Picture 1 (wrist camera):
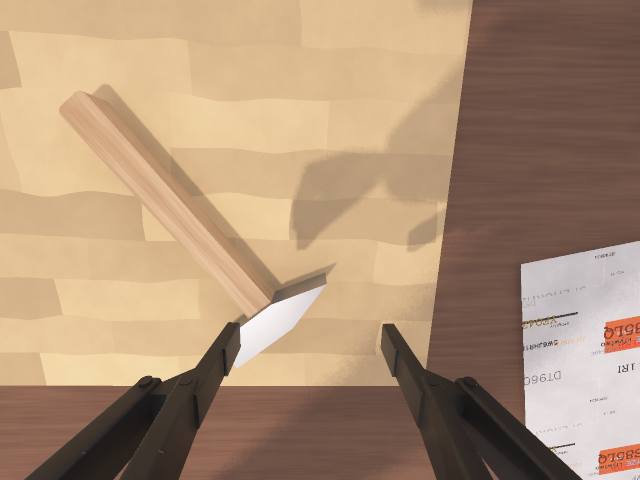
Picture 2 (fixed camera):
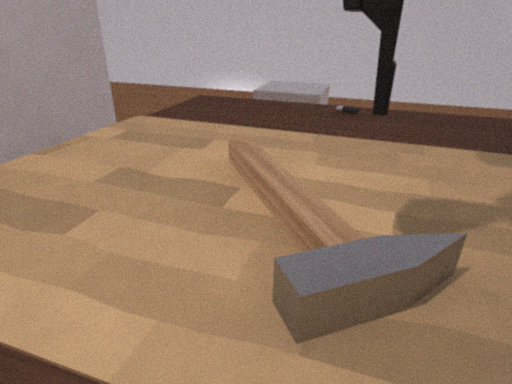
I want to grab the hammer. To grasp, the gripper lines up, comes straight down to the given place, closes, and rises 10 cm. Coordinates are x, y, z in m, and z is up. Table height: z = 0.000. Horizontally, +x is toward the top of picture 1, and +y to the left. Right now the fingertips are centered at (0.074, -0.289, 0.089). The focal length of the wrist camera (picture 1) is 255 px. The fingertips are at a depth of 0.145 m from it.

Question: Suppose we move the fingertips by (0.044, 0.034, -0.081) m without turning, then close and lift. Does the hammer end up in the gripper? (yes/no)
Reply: no
